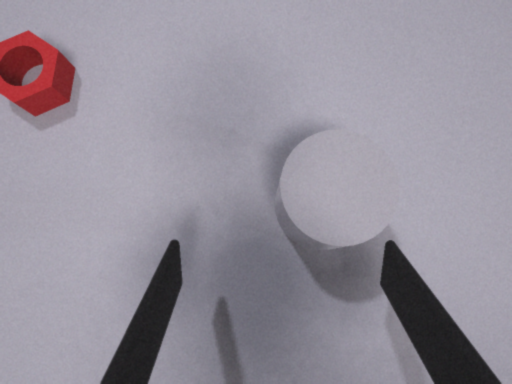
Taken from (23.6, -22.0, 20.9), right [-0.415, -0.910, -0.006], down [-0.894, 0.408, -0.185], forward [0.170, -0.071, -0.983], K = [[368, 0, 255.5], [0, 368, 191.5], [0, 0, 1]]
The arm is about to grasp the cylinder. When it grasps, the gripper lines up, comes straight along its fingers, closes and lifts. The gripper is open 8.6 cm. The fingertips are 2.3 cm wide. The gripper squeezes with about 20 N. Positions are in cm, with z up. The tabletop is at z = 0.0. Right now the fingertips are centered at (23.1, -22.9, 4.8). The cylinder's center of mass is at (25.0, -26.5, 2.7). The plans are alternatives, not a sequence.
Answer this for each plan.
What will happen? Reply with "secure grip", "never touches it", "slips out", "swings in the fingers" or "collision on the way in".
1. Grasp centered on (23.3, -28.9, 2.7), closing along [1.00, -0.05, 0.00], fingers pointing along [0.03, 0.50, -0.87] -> slips out
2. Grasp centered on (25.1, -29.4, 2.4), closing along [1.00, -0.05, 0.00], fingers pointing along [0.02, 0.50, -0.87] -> slips out
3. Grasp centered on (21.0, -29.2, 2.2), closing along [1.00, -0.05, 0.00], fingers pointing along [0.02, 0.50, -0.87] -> collision on the way in
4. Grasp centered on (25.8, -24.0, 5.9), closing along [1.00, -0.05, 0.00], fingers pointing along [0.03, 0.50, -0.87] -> slips out
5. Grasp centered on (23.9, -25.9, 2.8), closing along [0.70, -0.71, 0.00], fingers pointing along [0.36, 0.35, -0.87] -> secure grip
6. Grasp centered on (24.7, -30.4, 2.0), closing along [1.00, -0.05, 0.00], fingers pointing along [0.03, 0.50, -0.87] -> never touches it
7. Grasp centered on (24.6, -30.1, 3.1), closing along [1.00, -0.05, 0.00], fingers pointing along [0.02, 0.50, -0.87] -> never touches it
